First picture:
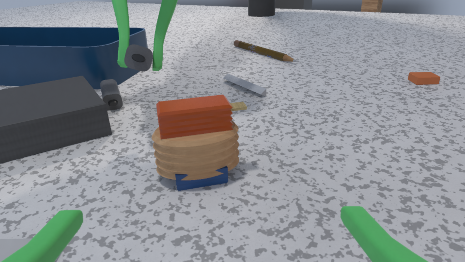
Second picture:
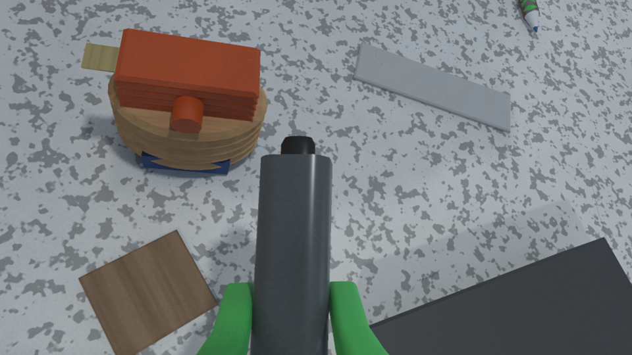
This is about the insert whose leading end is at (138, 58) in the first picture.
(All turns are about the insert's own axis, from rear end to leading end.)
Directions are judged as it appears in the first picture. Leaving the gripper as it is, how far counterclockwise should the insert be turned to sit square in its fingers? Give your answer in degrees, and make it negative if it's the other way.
+10

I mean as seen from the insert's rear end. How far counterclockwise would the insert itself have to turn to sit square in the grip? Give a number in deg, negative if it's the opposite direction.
-10

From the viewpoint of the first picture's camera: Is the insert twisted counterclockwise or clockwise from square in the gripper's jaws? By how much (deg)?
clockwise, 10°
